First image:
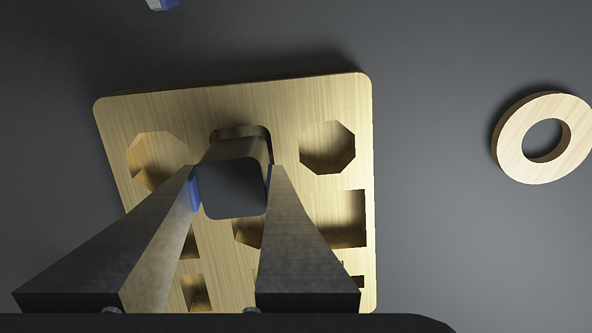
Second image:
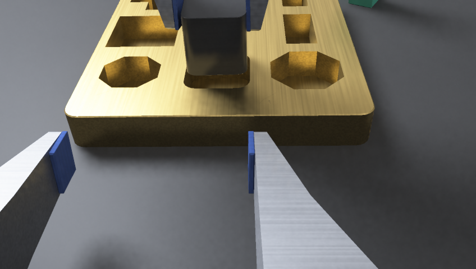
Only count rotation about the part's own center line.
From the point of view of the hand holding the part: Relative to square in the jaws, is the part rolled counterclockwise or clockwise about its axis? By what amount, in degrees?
Counterclockwise, 7°
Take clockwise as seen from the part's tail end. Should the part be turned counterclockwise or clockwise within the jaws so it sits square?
Clockwise
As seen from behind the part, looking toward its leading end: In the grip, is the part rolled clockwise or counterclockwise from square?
Counterclockwise
